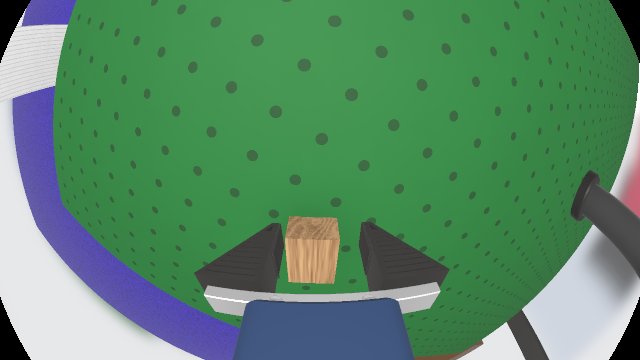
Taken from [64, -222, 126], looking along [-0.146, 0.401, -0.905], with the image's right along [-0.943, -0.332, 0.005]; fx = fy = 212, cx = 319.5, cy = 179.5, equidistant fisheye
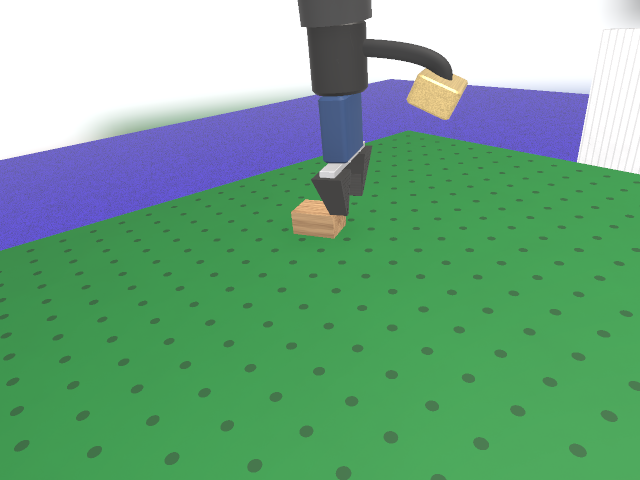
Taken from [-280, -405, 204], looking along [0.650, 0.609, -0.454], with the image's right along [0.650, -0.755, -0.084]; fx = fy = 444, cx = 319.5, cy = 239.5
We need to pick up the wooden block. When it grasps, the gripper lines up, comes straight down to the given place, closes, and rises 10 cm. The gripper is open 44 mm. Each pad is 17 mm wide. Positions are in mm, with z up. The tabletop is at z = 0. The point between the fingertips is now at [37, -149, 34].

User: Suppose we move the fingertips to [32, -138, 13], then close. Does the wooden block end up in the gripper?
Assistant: No
